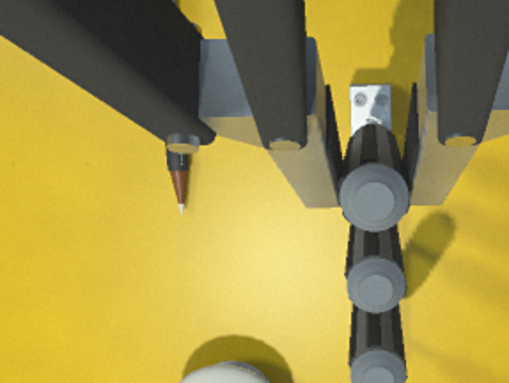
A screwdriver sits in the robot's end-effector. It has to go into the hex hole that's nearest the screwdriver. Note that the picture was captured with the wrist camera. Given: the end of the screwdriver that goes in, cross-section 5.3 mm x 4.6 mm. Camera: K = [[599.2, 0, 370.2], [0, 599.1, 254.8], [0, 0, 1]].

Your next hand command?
It's lined up and straight, so push it straight in.
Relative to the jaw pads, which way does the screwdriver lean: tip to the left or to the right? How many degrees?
0°
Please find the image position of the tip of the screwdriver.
(372, 125)
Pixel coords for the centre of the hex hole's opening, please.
(372, 123)
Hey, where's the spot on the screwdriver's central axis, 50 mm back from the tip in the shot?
(372, 145)
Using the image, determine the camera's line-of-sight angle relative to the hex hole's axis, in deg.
7°
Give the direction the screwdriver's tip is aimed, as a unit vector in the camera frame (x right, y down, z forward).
[0.00, -0.33, 0.95]
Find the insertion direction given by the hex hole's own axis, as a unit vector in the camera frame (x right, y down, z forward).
[0.00, -0.33, 0.94]
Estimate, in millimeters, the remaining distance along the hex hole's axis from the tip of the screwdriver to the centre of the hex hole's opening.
Can't tell exactly when looking along the axis: probably 1 to 26 mm. A look from the side would settle it.
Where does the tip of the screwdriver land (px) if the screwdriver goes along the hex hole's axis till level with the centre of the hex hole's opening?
(372, 123)
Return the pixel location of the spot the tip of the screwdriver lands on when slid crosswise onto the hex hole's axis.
(372, 125)
